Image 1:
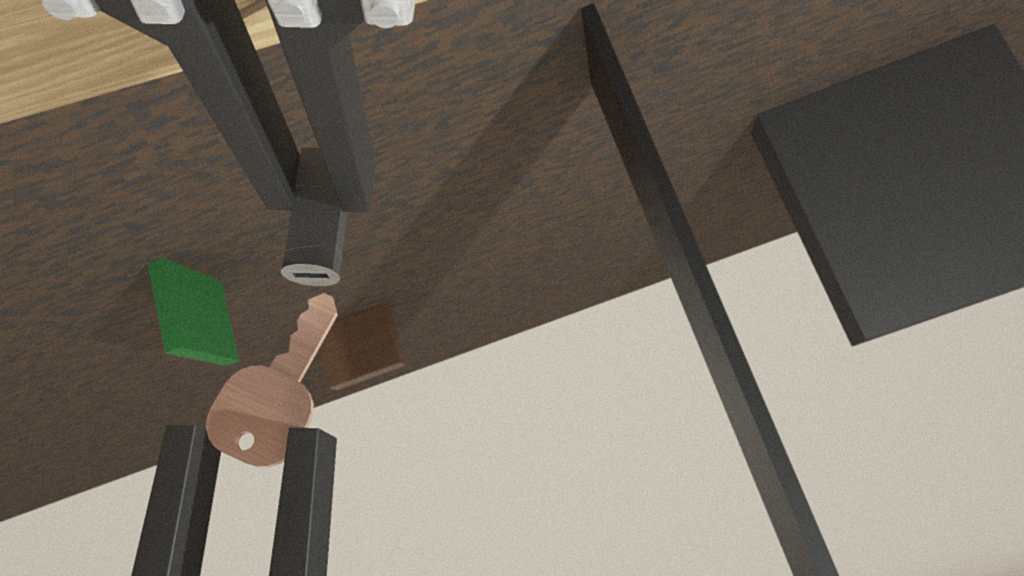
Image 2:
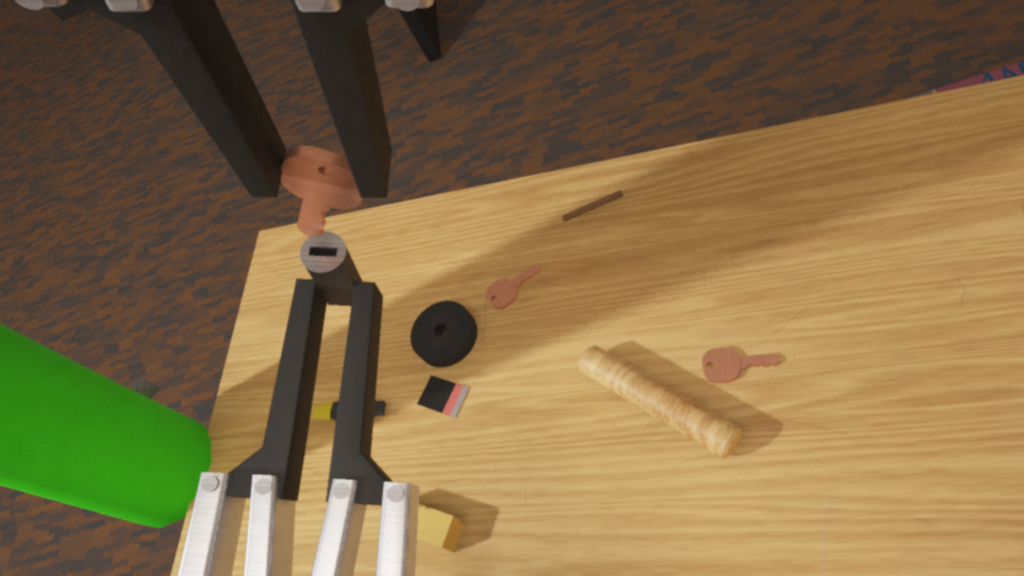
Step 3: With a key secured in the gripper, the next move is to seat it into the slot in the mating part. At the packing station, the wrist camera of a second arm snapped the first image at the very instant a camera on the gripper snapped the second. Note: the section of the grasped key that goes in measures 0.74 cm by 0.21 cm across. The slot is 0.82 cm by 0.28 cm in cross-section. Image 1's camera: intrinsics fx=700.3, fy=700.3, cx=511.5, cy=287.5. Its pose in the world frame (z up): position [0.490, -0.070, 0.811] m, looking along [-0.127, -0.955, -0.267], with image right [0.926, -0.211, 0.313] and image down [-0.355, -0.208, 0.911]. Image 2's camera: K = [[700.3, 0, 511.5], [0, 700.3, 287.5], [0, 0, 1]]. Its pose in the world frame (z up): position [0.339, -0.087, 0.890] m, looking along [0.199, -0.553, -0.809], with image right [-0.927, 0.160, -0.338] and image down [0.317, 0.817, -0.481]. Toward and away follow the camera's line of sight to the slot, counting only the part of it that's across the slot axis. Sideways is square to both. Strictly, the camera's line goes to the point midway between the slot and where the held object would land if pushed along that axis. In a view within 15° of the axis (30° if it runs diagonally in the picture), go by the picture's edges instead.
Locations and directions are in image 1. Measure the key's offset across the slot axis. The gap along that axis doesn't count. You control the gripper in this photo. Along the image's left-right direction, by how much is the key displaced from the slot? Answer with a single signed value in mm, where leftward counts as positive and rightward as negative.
-5 mm
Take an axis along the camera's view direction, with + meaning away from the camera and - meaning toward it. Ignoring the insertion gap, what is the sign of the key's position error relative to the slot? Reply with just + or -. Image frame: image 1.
+
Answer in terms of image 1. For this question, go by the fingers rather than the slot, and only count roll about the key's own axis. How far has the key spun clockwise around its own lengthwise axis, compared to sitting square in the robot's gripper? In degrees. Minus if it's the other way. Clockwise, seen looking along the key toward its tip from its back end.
+8.0
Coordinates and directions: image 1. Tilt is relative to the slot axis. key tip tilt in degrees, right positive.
21.0
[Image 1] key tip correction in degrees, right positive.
-21.0
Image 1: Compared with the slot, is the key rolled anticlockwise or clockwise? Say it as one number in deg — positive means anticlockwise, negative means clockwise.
-5.2
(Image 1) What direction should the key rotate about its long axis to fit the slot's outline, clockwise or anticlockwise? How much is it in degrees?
5.2° anticlockwise
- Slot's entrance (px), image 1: x=310, y=275
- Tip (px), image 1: x=328, y=296
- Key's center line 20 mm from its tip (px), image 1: x=286, y=371
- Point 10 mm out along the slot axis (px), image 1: x=305, y=315
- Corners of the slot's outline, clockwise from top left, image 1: x=291, y=272, x=326, y=273, x=329, y=278, x=295, y=277
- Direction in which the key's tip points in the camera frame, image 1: [0.40, -0.85, 0.34]
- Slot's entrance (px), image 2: x=323, y=251
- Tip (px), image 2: x=309, y=232
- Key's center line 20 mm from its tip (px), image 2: x=318, y=199
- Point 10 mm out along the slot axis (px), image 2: x=314, y=235
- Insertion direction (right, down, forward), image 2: [0.01, 0.42, 0.91]
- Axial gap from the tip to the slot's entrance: 4 mm
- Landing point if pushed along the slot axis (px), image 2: x=312, y=238
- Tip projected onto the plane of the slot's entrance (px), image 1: x=330, y=282
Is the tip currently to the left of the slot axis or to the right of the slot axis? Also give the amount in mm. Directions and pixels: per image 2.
1 mm left
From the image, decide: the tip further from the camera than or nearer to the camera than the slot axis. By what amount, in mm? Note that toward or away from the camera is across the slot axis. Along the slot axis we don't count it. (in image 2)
5 mm further
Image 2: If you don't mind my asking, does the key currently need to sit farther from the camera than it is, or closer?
closer
